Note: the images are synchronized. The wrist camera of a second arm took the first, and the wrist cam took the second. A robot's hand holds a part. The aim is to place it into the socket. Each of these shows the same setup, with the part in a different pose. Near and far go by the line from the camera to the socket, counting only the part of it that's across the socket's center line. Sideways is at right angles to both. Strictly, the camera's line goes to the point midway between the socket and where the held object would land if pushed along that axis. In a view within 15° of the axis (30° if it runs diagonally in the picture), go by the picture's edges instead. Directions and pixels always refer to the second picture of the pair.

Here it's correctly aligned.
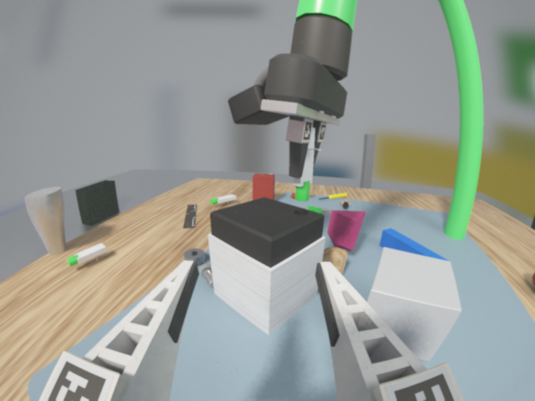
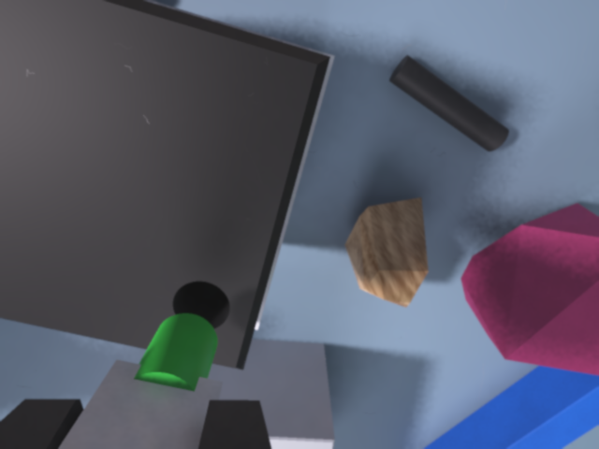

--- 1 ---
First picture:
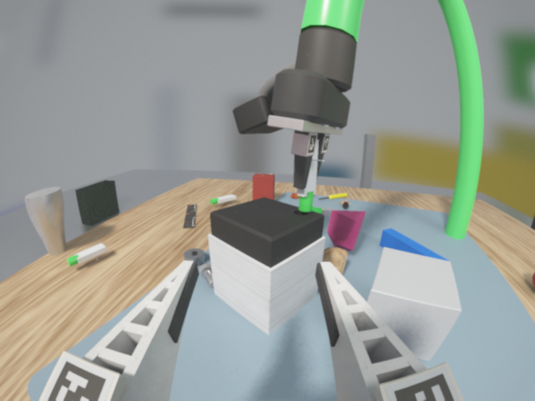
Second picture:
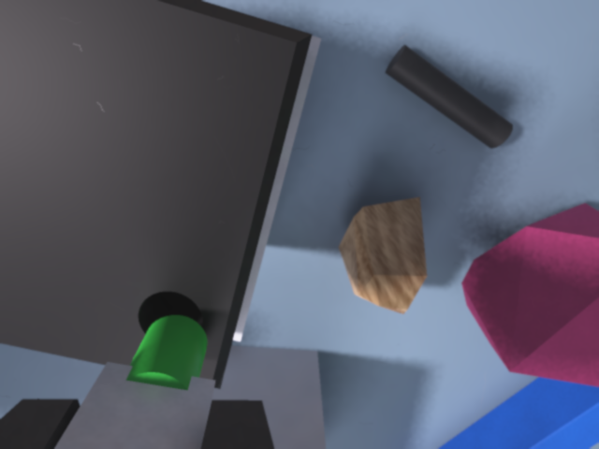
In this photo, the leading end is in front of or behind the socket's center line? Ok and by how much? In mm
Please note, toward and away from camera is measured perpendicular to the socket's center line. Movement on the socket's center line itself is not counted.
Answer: 1.8 mm behind
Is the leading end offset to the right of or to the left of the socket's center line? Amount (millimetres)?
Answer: 2.7 mm right
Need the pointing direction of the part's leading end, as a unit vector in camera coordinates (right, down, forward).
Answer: [-0.07, -0.31, 0.95]
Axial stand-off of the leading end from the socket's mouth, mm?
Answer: 2.2 mm

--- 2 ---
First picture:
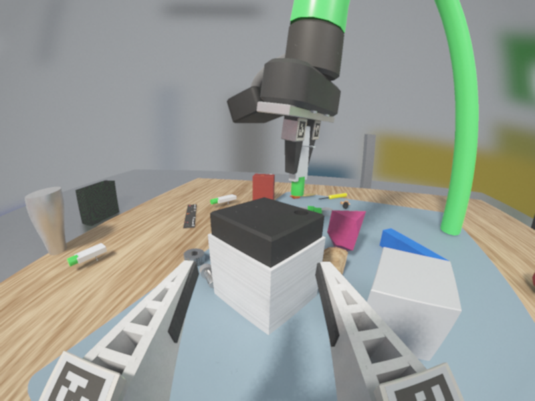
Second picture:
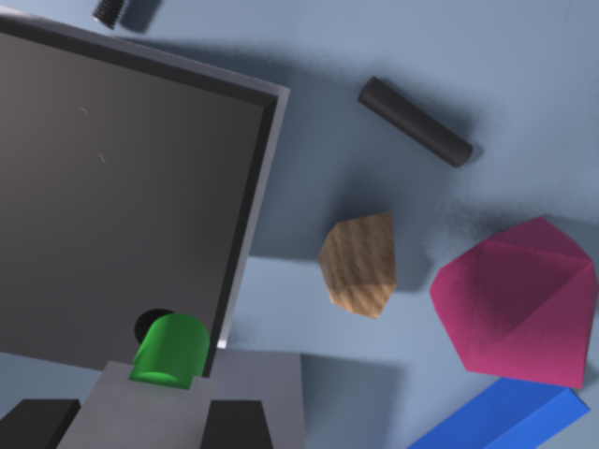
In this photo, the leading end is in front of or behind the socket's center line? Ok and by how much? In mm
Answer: 9.6 mm in front
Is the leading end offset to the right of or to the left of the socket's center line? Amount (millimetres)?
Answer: 3.6 mm right
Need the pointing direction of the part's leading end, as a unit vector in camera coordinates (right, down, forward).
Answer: [-0.06, -0.33, 0.94]
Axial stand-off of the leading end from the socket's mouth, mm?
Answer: 12.0 mm

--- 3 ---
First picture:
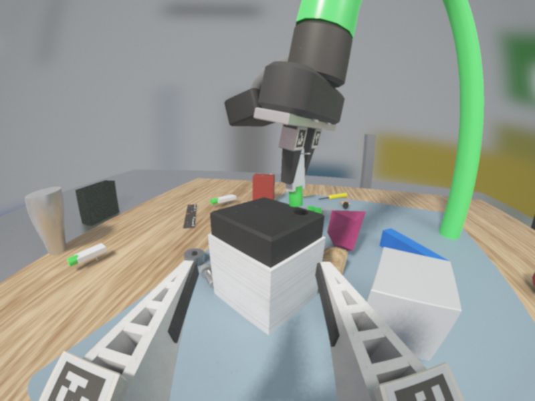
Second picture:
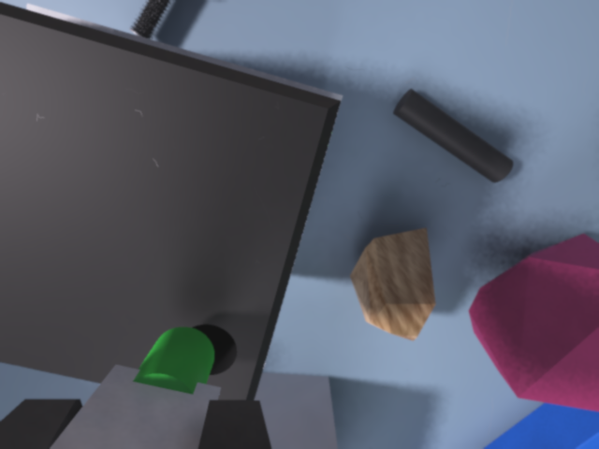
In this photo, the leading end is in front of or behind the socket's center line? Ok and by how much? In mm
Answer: 2.5 mm in front
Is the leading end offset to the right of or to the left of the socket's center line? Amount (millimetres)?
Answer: 3.8 mm left
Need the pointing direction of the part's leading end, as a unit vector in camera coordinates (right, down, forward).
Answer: [-0.04, -0.19, 0.98]
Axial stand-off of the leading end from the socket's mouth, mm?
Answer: 6.4 mm
